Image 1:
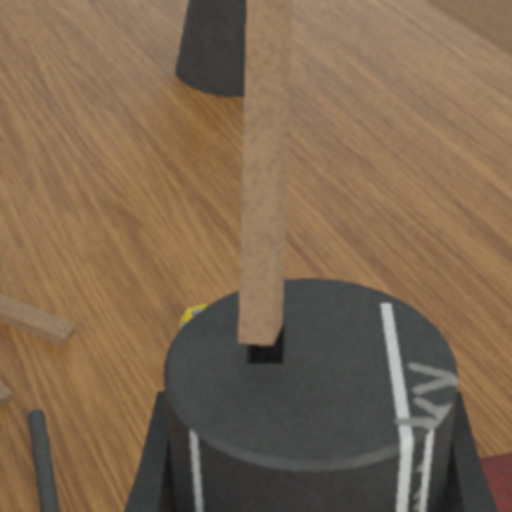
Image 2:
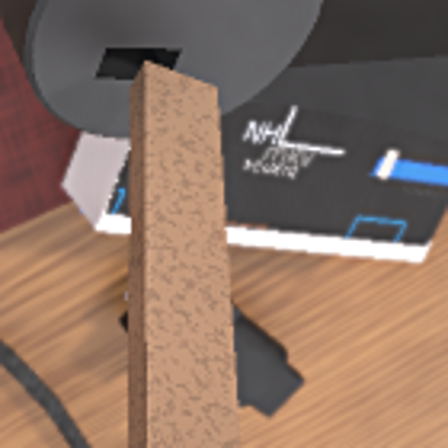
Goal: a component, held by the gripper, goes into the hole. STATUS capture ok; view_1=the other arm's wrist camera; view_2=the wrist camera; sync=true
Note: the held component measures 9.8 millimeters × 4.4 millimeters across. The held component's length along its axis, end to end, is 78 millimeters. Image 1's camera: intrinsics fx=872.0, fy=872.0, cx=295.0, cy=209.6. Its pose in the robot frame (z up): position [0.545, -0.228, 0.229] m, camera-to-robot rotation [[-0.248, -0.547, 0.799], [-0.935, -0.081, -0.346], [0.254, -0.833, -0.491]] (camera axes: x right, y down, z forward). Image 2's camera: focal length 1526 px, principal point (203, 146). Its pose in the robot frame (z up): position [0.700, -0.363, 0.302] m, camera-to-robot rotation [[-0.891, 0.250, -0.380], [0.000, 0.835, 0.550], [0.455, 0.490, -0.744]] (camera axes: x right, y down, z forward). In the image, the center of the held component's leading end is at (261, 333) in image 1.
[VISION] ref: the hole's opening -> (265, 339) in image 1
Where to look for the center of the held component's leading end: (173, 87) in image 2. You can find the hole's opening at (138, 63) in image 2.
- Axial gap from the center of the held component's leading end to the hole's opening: 3.8 mm
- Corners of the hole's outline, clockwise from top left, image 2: (106, 47), (182, 49), (169, 79), (94, 79)
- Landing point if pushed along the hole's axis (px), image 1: (261, 355)
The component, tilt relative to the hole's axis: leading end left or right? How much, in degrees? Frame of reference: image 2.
15 degrees right
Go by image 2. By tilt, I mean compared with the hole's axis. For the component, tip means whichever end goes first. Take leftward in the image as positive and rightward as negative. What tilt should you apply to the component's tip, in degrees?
15°
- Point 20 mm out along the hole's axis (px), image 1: (263, 215)
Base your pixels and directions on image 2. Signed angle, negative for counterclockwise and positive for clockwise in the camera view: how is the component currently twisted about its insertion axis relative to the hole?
7°
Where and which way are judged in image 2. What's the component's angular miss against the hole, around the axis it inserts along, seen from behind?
7 degrees clockwise
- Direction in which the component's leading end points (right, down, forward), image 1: [-0.03, 0.99, 0.14]
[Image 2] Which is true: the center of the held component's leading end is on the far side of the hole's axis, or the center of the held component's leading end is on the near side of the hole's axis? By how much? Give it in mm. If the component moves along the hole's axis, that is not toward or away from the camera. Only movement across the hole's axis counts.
2.6 mm to the far side
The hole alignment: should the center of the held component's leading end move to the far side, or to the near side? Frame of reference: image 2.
Near side
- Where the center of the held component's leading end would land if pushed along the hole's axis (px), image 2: (163, 66)
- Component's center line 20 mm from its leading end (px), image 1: (265, 185)
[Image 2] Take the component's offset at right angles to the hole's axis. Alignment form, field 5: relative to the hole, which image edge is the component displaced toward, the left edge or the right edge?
Right edge
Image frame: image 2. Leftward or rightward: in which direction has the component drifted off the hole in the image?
Rightward
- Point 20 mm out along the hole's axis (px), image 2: (197, 178)
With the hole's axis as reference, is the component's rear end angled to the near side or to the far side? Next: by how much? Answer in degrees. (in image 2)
15 degrees to the near side
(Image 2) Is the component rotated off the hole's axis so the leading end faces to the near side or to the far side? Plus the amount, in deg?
15 degrees to the far side
